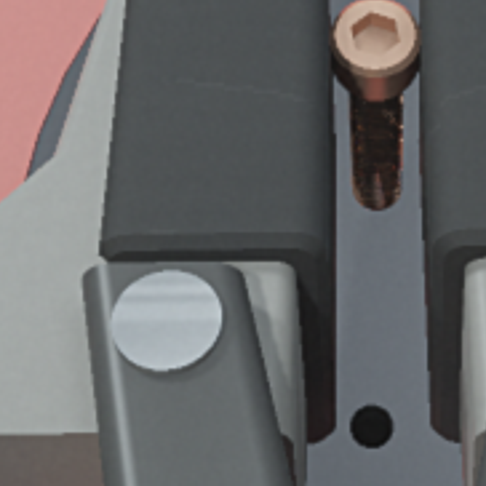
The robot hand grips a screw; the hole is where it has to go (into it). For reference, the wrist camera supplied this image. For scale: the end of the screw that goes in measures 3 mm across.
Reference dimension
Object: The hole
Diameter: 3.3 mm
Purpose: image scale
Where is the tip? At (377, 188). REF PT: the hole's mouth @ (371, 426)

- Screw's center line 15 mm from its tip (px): (375, 56)
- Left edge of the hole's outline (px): (349, 427)
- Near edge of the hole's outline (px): (372, 448)
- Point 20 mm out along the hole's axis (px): (368, 316)
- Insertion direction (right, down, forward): [0.03, 0.64, 0.77]
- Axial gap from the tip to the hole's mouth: 37.9 mm
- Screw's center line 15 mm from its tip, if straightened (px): (374, 56)
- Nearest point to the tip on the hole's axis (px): (363, 191)
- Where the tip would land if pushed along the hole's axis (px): (382, 424)
